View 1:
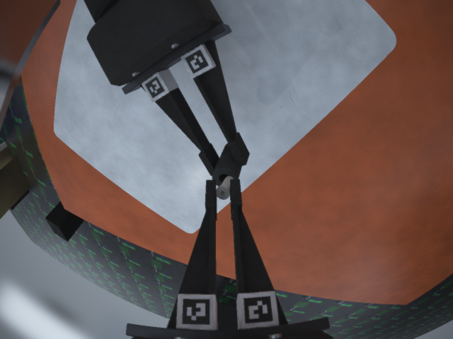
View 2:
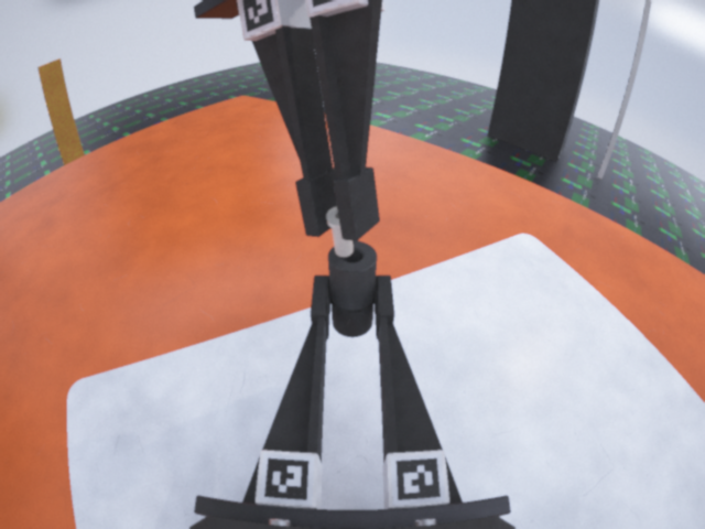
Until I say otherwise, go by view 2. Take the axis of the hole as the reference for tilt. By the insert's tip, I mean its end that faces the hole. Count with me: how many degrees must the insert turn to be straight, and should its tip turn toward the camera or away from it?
12 degrees, toward the camera.
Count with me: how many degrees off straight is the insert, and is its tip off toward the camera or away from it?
12 degrees, away from the camera.
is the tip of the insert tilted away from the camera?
yes
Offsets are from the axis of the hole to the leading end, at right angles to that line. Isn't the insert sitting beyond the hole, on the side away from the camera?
Yes
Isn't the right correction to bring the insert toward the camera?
Yes
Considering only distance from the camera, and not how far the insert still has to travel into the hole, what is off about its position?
It is too far from the camera
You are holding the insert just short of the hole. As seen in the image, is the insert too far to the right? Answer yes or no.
No
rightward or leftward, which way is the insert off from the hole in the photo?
leftward
